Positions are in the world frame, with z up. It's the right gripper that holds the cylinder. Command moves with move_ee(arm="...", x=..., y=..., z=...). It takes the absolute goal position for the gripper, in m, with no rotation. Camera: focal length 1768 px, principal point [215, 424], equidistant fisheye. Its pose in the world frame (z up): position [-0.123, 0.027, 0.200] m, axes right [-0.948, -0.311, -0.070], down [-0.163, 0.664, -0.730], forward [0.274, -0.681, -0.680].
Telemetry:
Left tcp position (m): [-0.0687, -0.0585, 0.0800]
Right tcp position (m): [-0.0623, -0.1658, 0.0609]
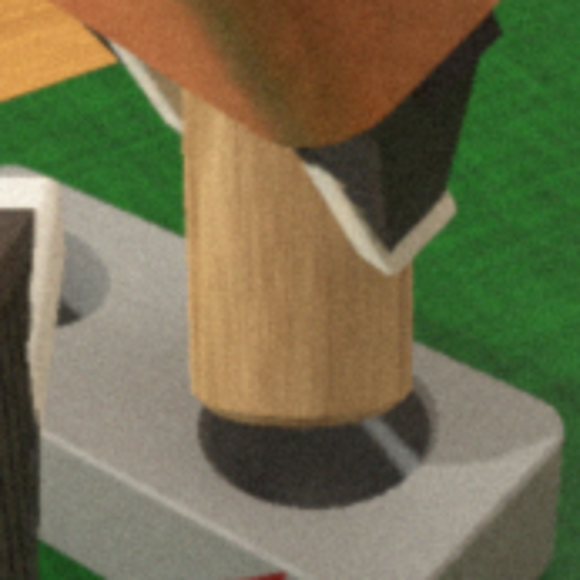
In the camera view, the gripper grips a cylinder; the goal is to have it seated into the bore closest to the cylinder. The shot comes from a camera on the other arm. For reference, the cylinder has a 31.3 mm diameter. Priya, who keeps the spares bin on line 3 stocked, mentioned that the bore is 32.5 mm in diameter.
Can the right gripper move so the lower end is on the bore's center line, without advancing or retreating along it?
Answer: move_ee(arm="right", x=-0.0640, y=-0.1678, z=0.0609)
